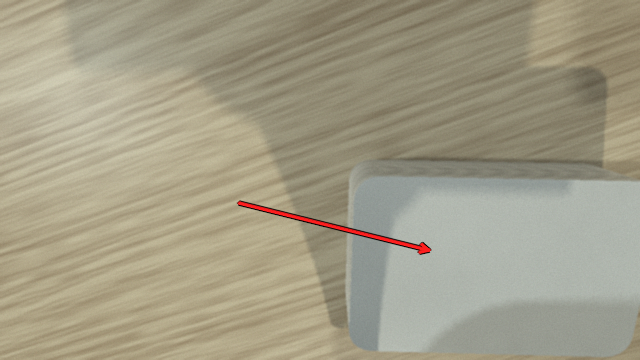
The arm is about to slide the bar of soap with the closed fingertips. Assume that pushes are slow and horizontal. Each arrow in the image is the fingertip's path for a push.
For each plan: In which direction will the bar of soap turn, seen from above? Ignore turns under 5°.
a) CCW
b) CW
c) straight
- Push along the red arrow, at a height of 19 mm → c
